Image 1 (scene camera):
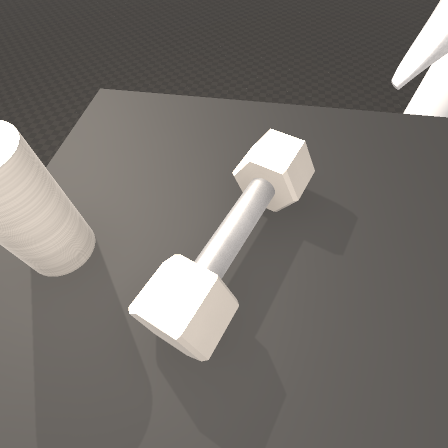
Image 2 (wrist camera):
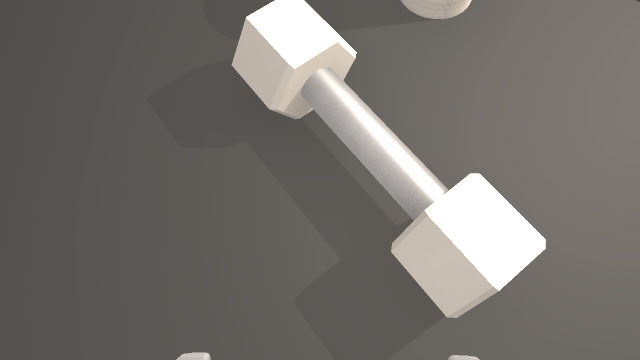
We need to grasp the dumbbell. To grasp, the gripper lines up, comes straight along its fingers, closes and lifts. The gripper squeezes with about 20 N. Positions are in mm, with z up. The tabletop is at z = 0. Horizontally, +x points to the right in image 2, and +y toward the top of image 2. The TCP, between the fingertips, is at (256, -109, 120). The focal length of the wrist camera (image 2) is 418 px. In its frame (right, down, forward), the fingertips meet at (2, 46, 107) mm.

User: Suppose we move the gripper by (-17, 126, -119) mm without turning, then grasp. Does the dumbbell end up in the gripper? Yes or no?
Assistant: No

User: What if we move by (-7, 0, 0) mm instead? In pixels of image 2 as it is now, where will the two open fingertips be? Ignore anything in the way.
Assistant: (183, 357) and (420, 359)

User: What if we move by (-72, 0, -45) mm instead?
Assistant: (41, 356) and (211, 357)

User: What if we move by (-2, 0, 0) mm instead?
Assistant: (201, 357) and (438, 359)

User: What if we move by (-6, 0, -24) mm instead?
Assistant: (209, 356) and (407, 358)

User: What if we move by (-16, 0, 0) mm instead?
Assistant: (146, 357) and (384, 359)

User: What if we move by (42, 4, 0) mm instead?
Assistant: (372, 339) and (609, 341)
